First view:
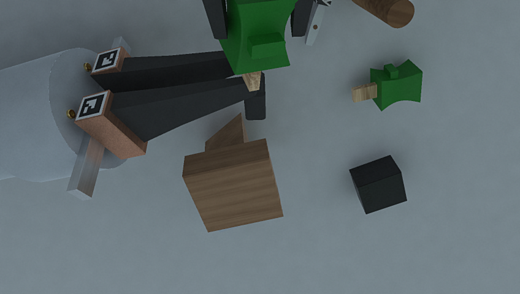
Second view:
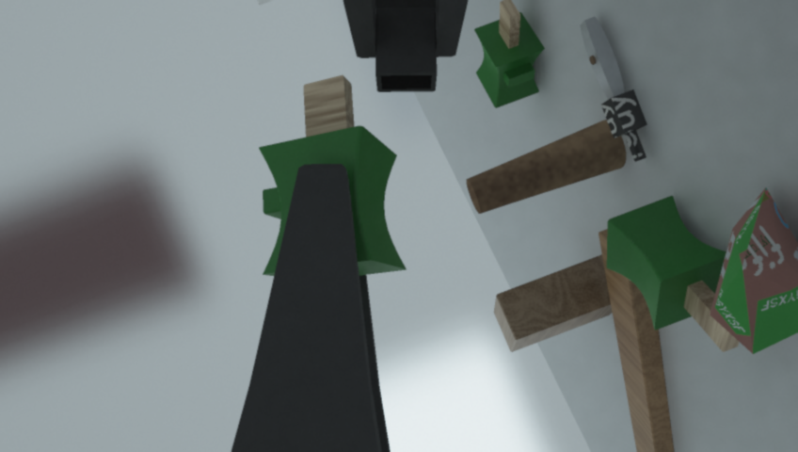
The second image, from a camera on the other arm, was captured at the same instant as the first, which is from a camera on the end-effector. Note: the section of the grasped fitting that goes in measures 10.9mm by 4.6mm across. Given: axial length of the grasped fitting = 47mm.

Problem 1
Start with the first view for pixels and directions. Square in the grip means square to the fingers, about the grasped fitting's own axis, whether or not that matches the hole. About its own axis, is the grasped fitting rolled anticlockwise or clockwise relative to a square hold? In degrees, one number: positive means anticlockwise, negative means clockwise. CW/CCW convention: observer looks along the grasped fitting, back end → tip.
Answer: 19
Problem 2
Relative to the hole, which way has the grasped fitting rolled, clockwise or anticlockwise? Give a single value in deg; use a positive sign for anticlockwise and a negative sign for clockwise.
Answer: 19
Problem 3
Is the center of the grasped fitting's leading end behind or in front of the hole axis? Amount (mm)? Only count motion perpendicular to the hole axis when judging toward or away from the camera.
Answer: In front, 19 mm
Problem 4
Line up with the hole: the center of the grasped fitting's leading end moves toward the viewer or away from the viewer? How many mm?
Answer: Away, 19 mm
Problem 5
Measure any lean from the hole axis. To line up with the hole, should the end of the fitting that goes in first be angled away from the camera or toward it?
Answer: away
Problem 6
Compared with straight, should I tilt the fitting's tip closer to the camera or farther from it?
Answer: Farther from the camera.
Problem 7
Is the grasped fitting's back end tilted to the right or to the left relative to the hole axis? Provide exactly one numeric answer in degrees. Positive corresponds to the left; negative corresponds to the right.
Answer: -6
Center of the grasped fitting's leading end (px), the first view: [250, 83]
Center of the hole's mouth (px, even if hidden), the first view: [252, 54]
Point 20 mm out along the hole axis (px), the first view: [250, 19]
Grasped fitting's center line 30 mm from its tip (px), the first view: [254, 24]
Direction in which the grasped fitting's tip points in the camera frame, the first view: [-0.08, 0.61, 0.79]
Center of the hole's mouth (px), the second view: [406, 82]
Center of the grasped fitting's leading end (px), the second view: [327, 83]
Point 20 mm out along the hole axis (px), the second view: [406, 155]
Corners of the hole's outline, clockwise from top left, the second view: [380, 75], [431, 75], [430, 88], [381, 89]
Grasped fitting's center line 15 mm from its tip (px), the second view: [330, 140]
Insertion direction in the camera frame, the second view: [0.00, -0.95, 0.30]
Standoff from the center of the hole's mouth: 1 mm
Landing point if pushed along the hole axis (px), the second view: [327, 80]
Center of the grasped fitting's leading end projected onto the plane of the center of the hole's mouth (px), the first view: [250, 84]
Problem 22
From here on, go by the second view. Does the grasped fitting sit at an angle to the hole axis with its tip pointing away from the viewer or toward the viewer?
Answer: Toward
